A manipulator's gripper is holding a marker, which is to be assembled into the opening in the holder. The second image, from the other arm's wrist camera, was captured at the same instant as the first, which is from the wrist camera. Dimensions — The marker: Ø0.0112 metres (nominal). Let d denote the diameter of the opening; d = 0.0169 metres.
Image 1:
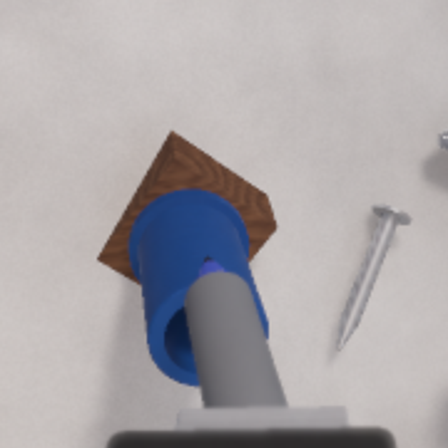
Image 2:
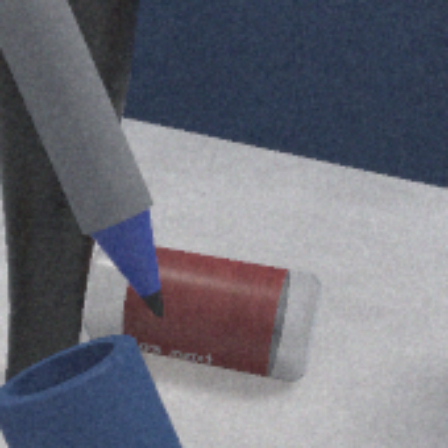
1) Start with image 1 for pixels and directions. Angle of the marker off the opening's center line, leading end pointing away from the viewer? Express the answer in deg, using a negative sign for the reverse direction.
0
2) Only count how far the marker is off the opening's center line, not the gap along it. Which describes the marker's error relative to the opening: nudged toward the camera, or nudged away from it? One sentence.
It's nudged toward the camera.
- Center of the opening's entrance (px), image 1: [209, 336]
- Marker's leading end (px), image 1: [207, 259]
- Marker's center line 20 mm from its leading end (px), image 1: [221, 314]
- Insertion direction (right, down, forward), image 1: [-0.18, -0.38, 0.91]
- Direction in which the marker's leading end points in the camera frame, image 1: [-0.18, -0.38, 0.91]
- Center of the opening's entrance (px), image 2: [60, 368]
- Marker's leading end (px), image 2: [160, 316]
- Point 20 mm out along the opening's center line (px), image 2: [3, 242]
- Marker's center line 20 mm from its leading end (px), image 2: [106, 191]
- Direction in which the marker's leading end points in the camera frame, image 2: [0.40, 0.91, 0.13]
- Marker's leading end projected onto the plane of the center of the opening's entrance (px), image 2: [162, 319]
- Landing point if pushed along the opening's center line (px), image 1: [207, 258]
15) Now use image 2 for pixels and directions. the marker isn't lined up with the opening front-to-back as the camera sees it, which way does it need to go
forward, toward the camera
